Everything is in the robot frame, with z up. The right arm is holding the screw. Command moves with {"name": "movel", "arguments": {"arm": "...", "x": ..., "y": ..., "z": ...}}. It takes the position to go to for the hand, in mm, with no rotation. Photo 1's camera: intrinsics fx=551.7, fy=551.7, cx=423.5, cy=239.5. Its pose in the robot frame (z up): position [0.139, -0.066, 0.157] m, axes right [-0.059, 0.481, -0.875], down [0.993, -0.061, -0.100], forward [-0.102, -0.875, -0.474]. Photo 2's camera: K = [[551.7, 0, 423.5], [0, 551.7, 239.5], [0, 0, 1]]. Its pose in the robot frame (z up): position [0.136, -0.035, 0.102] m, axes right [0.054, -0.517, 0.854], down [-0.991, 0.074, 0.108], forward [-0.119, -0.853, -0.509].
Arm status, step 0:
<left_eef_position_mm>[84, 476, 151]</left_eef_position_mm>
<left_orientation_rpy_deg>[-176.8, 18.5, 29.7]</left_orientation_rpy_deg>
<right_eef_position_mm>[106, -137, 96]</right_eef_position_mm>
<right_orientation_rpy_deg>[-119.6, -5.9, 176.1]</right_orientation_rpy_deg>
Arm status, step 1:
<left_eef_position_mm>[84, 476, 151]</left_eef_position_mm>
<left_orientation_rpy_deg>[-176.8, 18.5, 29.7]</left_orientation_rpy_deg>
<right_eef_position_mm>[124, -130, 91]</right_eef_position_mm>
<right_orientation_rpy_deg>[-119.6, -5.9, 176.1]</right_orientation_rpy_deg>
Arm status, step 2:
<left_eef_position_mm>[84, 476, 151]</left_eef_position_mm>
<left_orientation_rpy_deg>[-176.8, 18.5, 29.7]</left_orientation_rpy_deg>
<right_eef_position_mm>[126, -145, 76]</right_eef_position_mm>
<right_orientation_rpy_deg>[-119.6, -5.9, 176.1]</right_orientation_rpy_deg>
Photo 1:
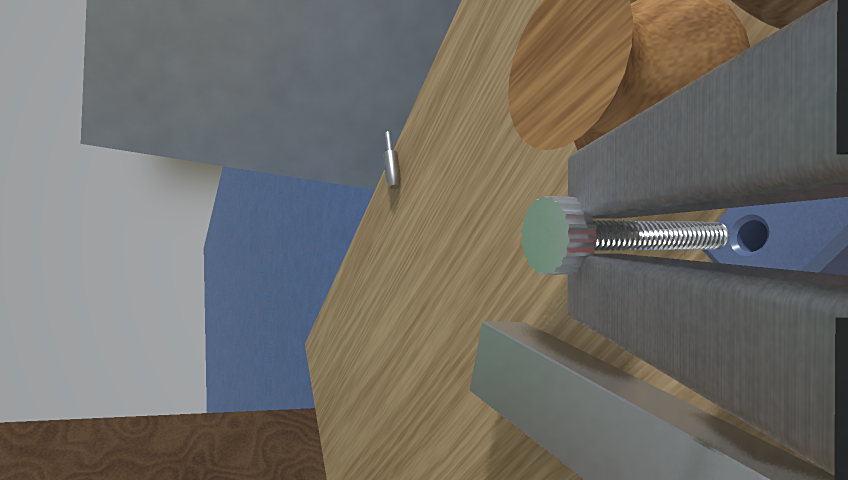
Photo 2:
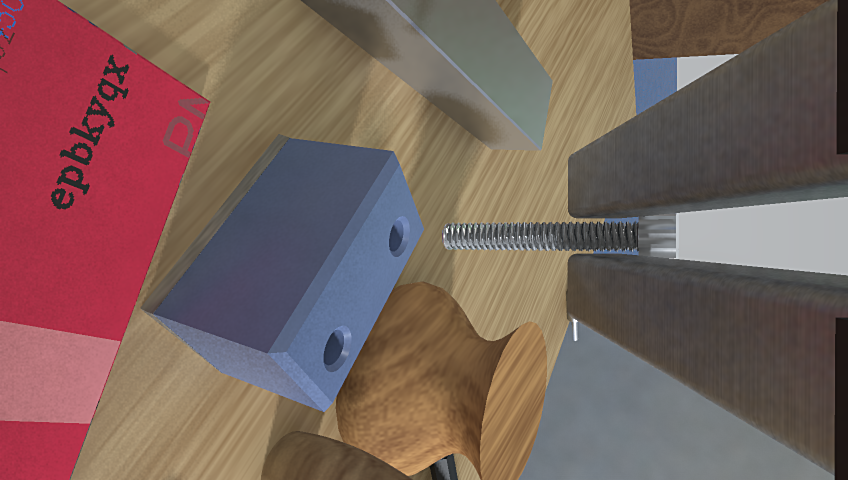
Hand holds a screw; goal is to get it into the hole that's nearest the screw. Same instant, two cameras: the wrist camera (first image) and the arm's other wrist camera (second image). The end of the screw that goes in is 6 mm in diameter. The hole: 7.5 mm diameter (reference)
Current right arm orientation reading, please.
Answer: [-119.6, -5.9, 176.1]

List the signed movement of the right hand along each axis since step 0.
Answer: [20, -8, -20]

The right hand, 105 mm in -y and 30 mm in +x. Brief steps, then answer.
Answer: Now at [126, -145, 76]
Move by [30, -105, 0]
x: 126 + 30 = 156
y: -145 - 105 = -250
z: 76 + 0 = 76
=> {"name": "movel", "arguments": {"arm": "right", "x": 156, "y": -250, "z": 76}}

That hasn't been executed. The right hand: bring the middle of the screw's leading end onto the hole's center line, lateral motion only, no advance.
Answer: {"name": "movel", "arguments": {"arm": "right", "x": 123, "y": -147, "z": 76}}
